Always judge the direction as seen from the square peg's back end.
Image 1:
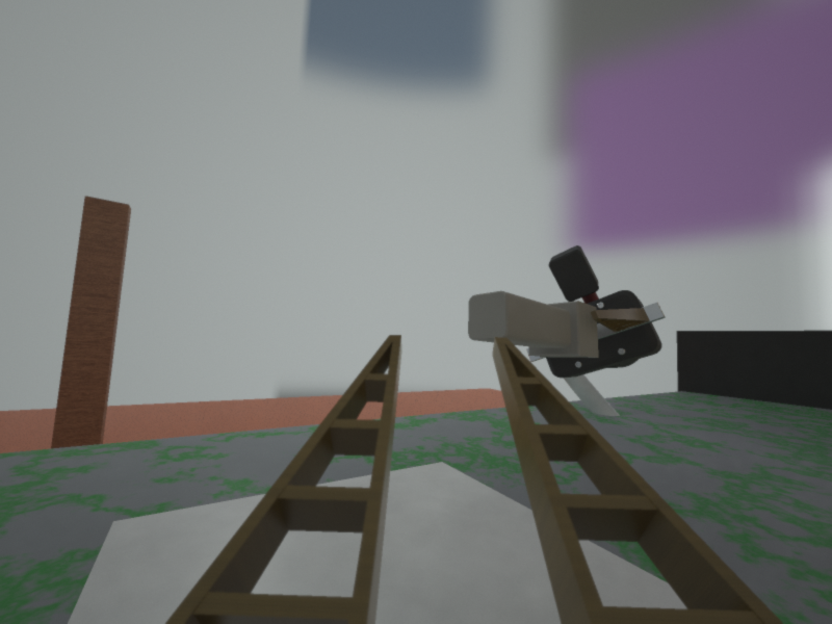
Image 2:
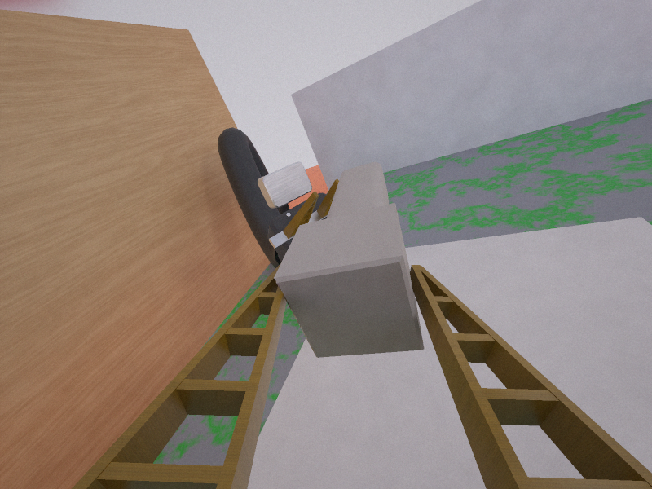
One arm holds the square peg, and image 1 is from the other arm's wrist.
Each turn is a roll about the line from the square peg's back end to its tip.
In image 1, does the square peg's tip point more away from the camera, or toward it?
toward
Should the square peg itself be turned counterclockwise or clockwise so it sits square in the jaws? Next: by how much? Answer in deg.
19° clockwise
